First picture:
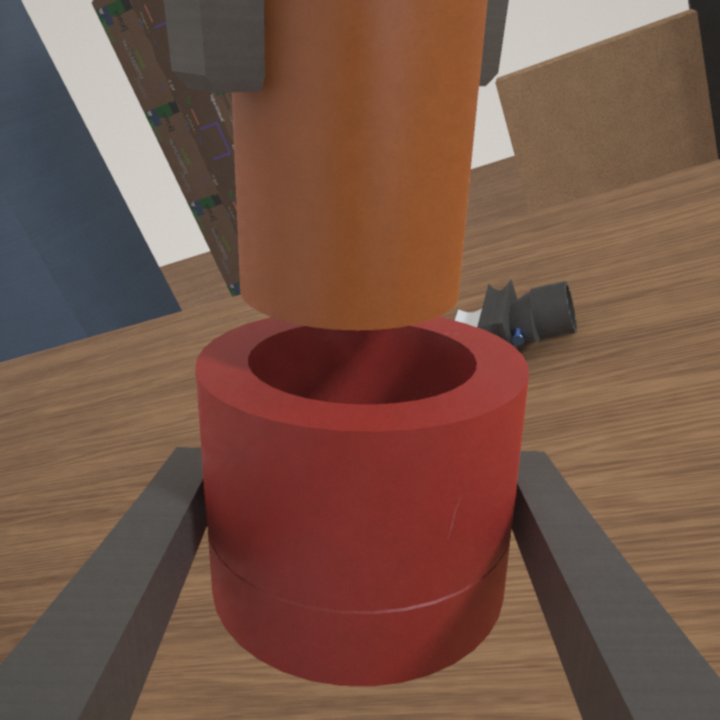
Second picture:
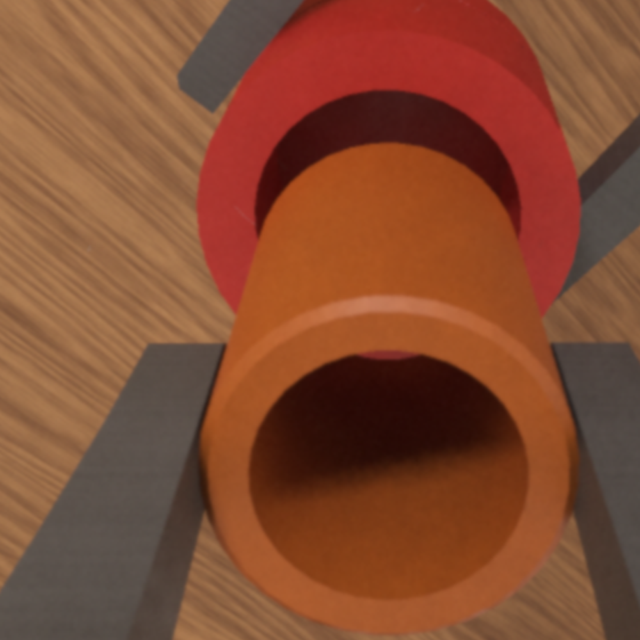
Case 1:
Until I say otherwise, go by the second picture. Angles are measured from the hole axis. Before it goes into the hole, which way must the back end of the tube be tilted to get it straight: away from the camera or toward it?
The back end must be tilted 4° away from the camera.
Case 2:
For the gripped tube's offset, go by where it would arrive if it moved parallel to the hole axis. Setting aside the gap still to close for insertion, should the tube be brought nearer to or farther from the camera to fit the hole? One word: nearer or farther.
nearer
